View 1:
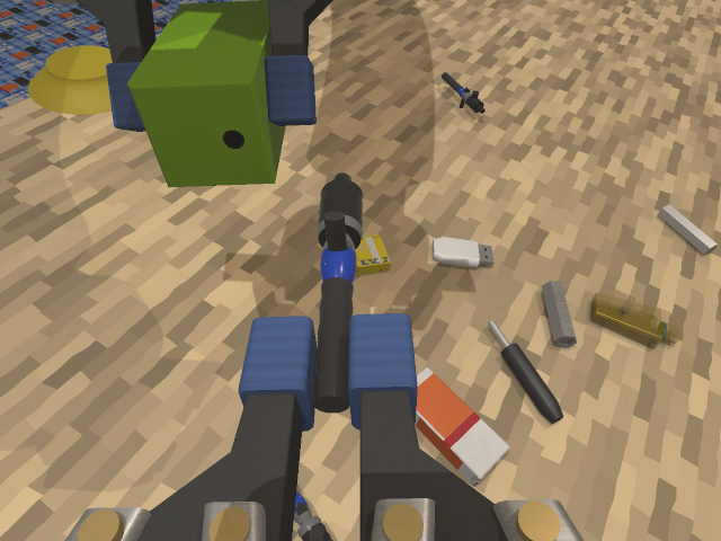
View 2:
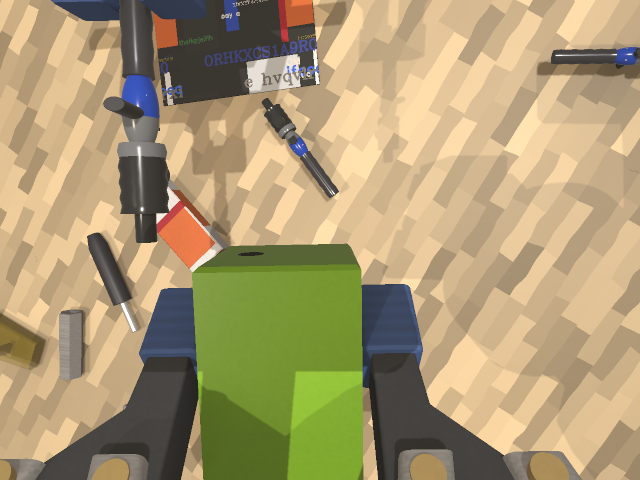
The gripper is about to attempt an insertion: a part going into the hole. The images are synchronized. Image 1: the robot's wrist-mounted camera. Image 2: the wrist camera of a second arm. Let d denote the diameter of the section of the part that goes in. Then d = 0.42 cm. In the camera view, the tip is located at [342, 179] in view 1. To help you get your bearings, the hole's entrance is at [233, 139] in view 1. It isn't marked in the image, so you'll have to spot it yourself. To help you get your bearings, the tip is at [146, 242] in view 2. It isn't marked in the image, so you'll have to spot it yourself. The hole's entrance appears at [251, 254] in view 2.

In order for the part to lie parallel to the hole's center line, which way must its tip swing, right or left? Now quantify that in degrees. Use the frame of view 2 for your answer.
Right, 1.0°
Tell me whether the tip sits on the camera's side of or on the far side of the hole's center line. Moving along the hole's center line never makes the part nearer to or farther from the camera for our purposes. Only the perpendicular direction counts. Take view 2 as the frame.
Far side
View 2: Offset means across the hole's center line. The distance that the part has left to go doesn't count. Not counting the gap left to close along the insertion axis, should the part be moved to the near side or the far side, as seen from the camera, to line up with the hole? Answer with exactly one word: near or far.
near
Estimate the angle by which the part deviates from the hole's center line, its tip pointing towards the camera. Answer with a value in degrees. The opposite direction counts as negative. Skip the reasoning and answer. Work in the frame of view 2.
1.0
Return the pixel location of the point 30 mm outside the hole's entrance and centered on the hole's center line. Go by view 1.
[205, 228]
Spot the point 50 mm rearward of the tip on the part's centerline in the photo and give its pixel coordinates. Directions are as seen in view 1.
[333, 361]
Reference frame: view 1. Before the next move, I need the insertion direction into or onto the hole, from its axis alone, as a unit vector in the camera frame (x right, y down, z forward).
[0.00, -0.73, 0.69]
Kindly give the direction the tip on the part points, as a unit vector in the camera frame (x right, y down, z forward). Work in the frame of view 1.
[0.01, -0.74, 0.67]
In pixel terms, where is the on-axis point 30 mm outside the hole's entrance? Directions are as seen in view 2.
[244, 86]
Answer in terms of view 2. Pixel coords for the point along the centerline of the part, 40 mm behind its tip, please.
[137, 45]
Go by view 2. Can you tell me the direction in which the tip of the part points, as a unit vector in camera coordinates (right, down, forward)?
[0.01, 1.00, 0.10]
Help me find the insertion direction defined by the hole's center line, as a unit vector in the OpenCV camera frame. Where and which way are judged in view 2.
[0.02, 0.99, 0.12]
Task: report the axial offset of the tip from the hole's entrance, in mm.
1 mm
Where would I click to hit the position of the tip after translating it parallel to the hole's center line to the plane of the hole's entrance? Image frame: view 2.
[147, 248]
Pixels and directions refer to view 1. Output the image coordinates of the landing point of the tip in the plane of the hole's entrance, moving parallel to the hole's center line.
[342, 176]
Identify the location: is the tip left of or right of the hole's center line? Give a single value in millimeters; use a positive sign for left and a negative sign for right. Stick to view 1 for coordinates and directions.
-26
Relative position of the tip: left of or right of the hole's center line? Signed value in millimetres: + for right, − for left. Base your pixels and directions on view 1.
26
